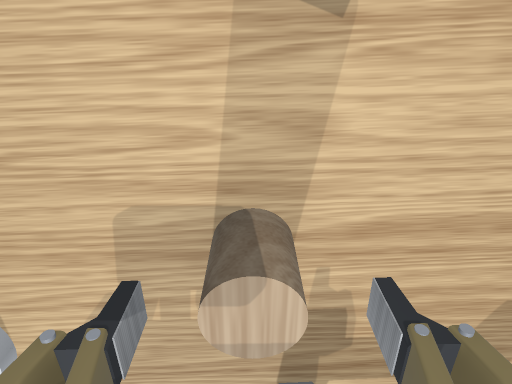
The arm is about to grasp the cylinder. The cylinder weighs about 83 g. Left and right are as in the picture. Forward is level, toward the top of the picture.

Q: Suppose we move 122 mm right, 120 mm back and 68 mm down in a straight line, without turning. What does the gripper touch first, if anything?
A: The cylinder
